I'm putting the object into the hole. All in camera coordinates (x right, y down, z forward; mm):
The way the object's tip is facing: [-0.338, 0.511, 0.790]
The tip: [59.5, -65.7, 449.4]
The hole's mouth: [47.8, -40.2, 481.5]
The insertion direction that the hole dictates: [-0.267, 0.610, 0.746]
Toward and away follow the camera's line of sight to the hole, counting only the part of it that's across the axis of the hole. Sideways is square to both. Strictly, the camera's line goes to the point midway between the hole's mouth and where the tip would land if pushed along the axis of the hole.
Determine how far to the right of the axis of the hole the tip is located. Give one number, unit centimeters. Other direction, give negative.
0.06
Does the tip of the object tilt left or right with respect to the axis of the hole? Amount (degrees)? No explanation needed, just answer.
6.4° left
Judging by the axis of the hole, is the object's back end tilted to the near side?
Yes
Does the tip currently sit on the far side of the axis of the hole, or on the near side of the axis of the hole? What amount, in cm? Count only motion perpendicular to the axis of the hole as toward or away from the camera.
0.03 cm to the near side
